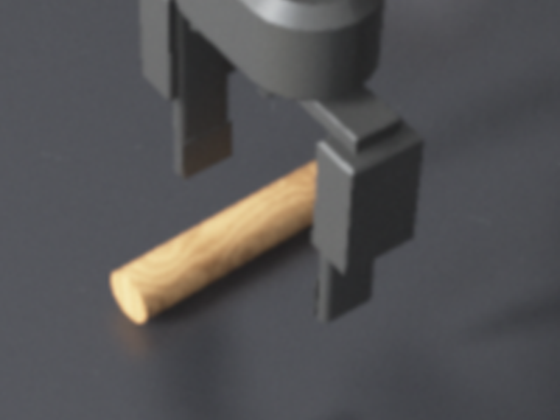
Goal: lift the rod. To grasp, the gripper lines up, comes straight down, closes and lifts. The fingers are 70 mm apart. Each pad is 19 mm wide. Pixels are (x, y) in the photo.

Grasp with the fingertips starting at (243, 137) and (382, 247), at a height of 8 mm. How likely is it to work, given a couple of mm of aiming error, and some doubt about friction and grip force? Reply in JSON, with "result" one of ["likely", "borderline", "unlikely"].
{"result": "likely"}
